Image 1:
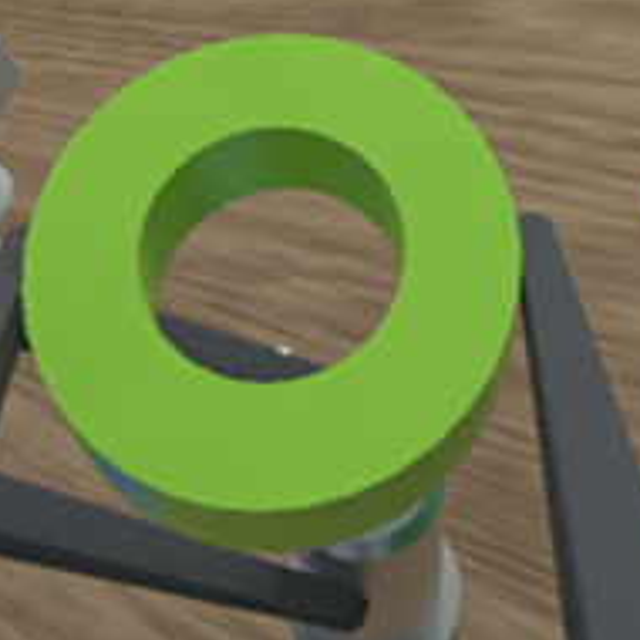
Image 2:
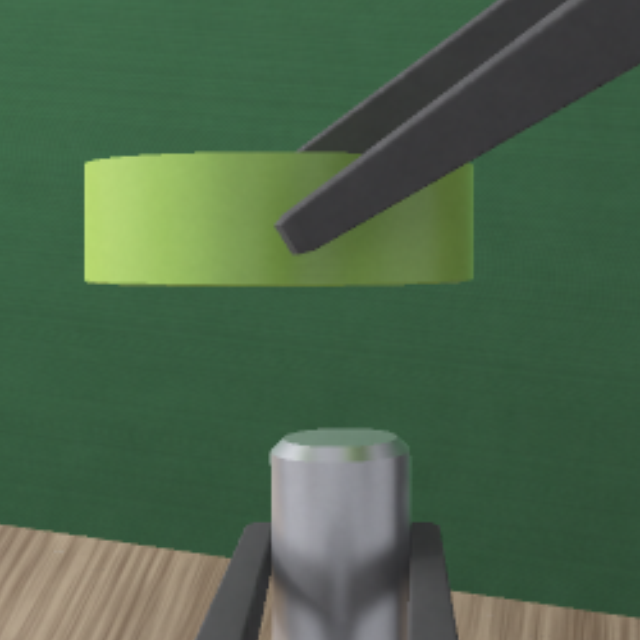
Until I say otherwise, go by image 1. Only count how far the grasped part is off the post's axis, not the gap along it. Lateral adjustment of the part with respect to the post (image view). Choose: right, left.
Right
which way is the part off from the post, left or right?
left
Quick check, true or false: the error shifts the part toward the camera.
False
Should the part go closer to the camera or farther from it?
Closer
